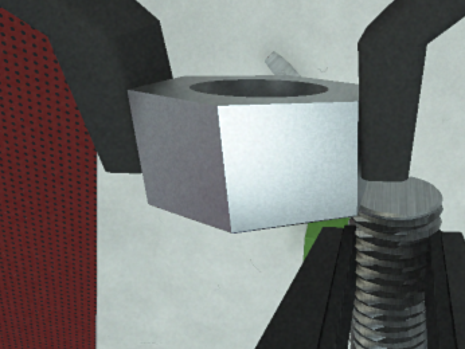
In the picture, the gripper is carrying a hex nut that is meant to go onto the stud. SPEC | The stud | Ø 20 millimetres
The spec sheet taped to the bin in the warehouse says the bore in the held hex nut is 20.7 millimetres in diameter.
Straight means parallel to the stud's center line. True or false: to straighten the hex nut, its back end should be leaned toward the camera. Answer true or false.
true

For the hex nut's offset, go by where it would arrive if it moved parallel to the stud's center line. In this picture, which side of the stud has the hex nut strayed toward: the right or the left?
It has strayed toward the left.

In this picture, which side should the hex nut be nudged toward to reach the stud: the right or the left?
It should be nudged toward the right.

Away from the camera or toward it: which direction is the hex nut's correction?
Away from the camera.

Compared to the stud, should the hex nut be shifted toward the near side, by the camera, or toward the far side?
Toward the far side, 13.0 mm.

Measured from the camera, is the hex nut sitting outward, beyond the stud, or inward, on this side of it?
Inward
